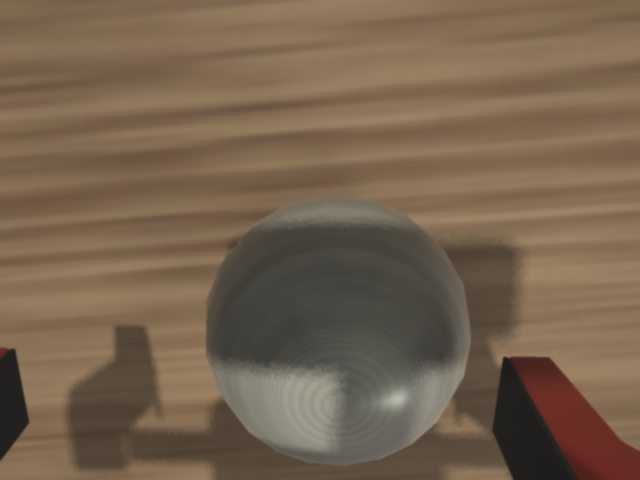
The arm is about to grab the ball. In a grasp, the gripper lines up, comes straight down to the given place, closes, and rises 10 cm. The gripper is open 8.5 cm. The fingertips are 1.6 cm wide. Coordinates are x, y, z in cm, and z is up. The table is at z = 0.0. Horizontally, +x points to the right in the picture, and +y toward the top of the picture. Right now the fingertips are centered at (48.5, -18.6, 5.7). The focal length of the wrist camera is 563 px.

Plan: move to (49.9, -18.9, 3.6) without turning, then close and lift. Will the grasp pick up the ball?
Yes.

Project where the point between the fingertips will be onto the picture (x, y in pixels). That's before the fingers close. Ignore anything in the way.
(337, 342)
